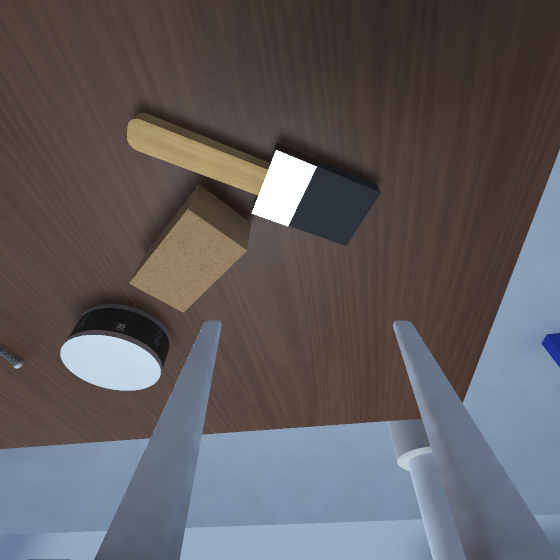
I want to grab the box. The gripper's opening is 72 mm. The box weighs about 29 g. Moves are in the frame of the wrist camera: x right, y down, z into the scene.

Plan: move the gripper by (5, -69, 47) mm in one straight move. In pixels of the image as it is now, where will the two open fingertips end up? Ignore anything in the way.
(244, 189) and (372, 189)

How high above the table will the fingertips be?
31 mm

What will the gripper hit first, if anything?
Nothing

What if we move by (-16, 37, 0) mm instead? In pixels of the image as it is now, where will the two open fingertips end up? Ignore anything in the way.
(181, 412) and (354, 413)

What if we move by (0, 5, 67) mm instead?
(241, 317) and (356, 317)

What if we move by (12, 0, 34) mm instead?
(255, 314) and (393, 314)

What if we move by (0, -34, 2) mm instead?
(222, 243) and (391, 243)

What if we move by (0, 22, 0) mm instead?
(221, 376) and (393, 377)

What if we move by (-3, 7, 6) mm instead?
(216, 336) and (381, 337)

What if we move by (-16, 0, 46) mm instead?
(207, 312) and (335, 312)

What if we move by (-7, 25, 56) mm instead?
(227, 352) and (348, 352)
